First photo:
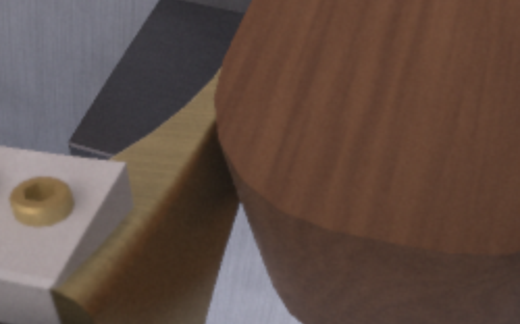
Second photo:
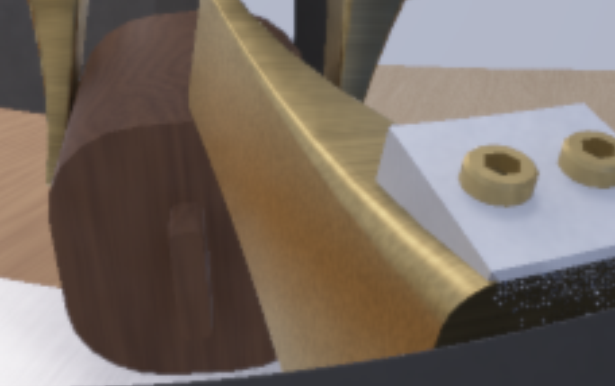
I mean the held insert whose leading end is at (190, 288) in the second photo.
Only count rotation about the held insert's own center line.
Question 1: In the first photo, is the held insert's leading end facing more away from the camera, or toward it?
away

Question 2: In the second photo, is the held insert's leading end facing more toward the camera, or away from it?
toward

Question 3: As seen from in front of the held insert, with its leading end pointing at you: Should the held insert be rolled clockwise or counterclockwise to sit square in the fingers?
clockwise

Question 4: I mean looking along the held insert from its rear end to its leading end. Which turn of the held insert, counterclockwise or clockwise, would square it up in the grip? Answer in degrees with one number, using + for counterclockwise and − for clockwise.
11

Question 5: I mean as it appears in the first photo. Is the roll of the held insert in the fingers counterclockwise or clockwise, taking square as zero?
clockwise
